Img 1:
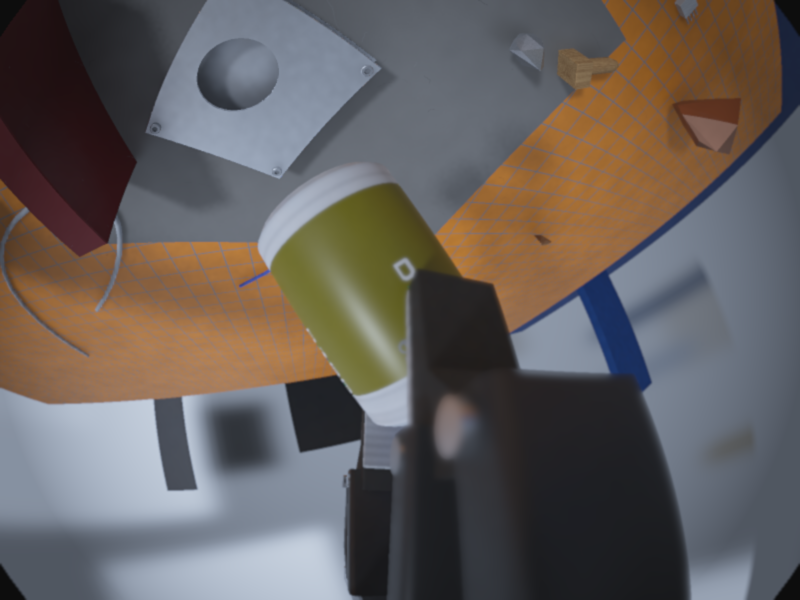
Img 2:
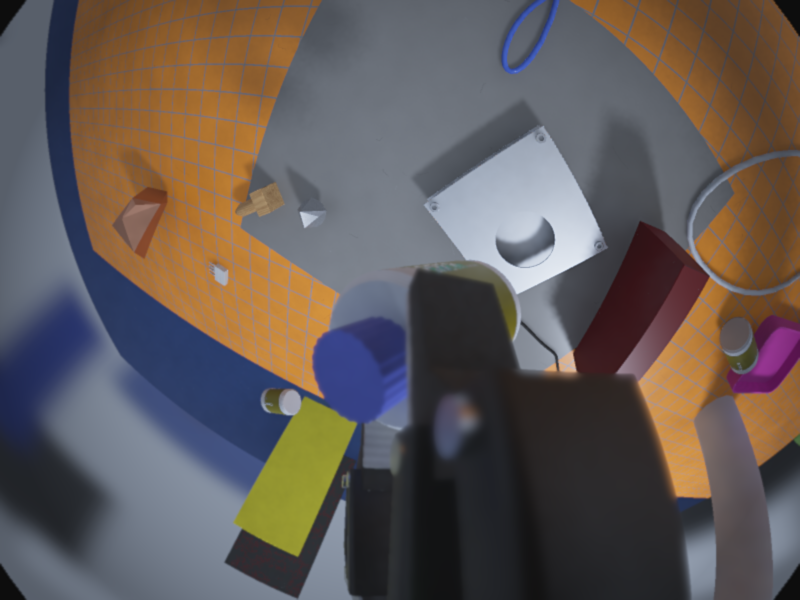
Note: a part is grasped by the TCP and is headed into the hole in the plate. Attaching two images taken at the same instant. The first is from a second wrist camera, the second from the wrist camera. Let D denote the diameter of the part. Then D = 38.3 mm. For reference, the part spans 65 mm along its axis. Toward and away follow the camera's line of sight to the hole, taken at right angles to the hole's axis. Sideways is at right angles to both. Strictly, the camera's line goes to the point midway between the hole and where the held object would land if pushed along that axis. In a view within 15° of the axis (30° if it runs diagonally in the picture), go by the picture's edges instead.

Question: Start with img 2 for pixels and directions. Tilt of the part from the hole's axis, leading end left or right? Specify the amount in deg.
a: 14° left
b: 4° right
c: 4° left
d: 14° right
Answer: d
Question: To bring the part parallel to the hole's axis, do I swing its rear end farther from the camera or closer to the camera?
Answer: farther
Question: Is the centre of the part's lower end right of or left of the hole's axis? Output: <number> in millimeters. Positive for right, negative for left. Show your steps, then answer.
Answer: Leading end at (470, 311), hole at (525, 240)
Gap along the axis ≈ 94.7 mm
Pushed straight in, it lands at (480, 222)
Its miss has a component of 42.8 px left
Scale that way ≈ 1.53 px/mm
Offset = 42.8 / 1.53 = 28.0 mm
Final answer: -28.0
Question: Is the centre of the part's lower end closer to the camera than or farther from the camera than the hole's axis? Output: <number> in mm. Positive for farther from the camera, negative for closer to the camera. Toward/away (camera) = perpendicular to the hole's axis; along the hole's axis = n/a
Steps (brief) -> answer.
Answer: Img 2: leading end at (470, 311), hole at (525, 240)
Img 1: leading end at (321, 207), hole at (237, 76)
Let g be the gap along the axis, d the offset away from img 2's camera, and s the offset to the right in img 2
s ≈ -28.0 mm
In img 2 it looks 20.6 mm out along the axis: 0.41 g + 0.9 d + 0.16 s = 20.6
In img 1 it looks 25.2 mm out along the axis: 0.39 g - 0.58 d + 0.72 s = 25.2
Solving: g = 94.0 mm, d = -15.0 mm
Final answer: -15.0
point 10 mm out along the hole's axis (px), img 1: (234, 84)
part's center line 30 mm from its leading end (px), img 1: (386, 305)
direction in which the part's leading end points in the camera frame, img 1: [-0.56, -0.83, -0.04]
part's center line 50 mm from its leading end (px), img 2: (391, 354)
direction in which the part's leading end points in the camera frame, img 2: [0.56, -0.16, 0.81]
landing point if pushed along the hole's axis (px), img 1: (303, 71)
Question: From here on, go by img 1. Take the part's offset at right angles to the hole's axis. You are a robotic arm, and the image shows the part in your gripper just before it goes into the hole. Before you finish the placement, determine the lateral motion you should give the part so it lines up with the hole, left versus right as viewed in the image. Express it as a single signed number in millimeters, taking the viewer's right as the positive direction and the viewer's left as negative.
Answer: -31.6 mm
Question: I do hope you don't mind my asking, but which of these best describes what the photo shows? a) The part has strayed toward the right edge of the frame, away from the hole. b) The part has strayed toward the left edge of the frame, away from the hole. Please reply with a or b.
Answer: a
